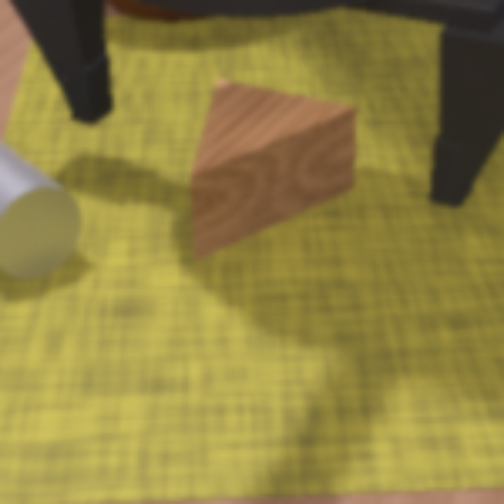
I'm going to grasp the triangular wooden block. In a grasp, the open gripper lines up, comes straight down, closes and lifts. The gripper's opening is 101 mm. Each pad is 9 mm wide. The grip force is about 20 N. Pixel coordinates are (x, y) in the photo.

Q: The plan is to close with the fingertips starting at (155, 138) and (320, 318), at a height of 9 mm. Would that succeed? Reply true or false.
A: true
